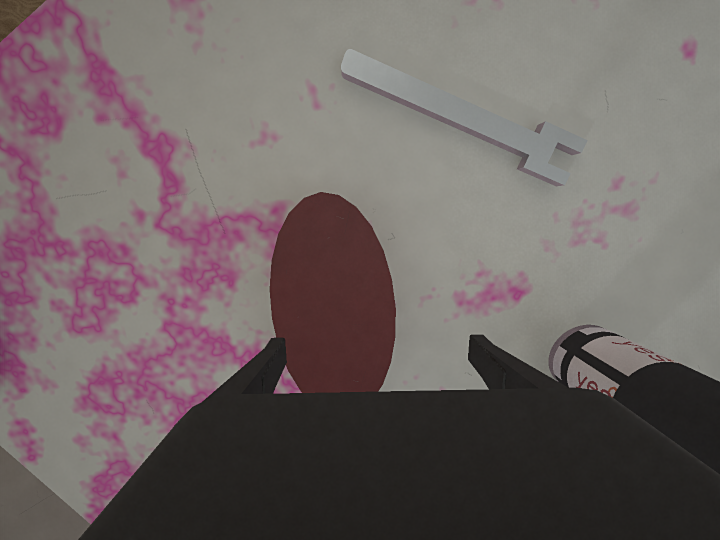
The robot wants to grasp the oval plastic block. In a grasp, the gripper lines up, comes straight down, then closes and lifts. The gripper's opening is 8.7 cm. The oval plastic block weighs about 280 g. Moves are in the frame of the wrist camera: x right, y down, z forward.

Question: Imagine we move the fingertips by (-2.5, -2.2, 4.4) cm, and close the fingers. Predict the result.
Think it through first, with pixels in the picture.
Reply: Open fingertips: (265, 294) and (401, 292)
Their height above the table: 2.0 cm
Way in: clear.
The fingers overlap it by 2.3 cm from their tips.
Width at the pads: 6.9 cm
Once gripped, the pads press on it head-on.
Weight: about 280 g
Center of mass: (336, 301), 0.5 cm horizontally from the middle of where it's gripped
The pads can hold that.
Answer: It's held firmly, and lifts cleanly.

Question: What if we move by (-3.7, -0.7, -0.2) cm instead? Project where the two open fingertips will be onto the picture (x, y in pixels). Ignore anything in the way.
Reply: (206, 337) and (392, 334)

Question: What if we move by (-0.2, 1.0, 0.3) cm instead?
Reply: (284, 368) and (462, 365)

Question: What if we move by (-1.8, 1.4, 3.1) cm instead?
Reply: (270, 358) and (417, 356)

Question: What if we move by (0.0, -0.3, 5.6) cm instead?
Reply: (308, 321) and (435, 319)
